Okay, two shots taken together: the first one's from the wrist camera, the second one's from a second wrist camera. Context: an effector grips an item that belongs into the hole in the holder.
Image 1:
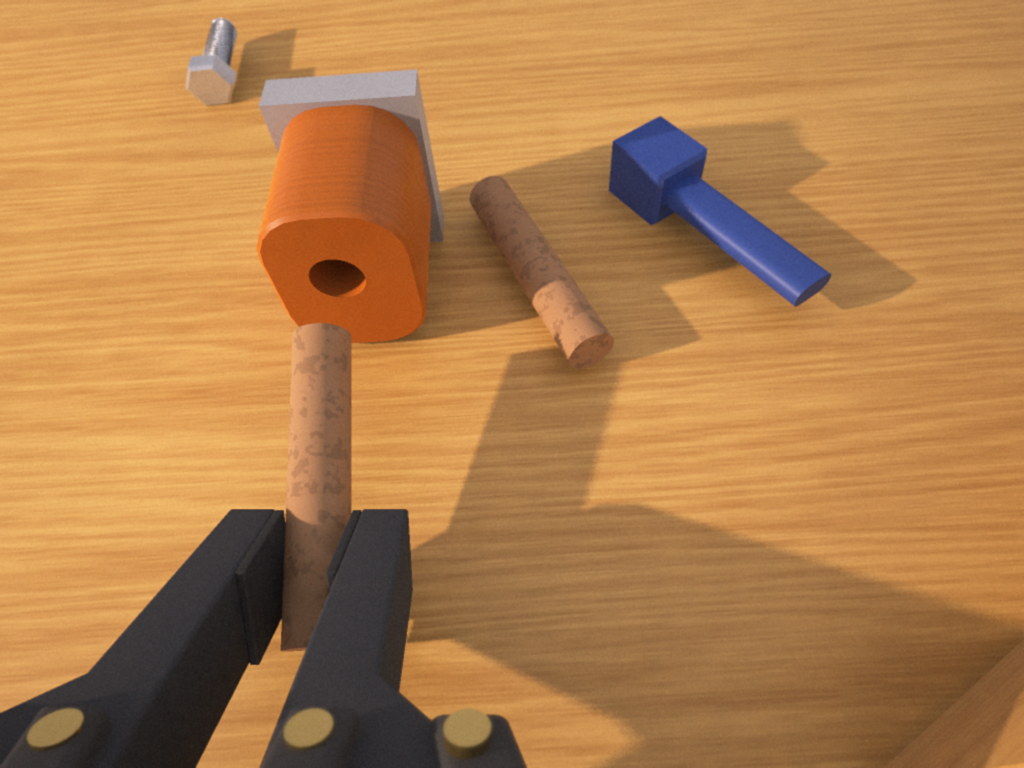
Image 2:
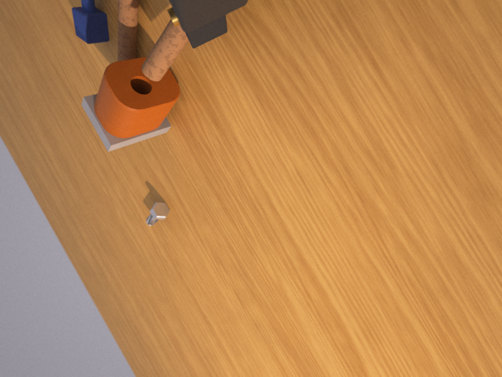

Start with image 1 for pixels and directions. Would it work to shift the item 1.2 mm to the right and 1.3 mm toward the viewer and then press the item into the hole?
No. Tilt the item's tail end 6 degrees to the left and 9 degrees toward the viewer, pivoting on its leading end. Then make that move, and slide it straight in.
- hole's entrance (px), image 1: [337, 279]
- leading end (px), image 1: [322, 336]
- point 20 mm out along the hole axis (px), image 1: [325, 363]
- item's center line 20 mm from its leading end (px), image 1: [320, 439]
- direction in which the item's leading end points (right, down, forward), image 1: [-0.09, -0.92, 0.38]
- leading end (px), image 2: [151, 72]
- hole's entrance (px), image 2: [141, 85]
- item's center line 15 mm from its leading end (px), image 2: [166, 50]
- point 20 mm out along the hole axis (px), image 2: [152, 61]
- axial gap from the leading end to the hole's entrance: 13.3 mm
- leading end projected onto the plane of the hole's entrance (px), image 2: [144, 87]
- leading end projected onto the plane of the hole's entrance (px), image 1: [330, 282]
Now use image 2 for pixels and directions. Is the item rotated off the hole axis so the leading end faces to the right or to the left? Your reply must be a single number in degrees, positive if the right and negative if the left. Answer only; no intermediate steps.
-5
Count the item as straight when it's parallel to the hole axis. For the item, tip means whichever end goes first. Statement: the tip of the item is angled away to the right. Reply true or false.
false
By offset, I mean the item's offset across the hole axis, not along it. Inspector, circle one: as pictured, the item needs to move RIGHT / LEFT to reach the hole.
Left
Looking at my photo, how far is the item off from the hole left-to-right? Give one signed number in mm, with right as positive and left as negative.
+1.7 mm
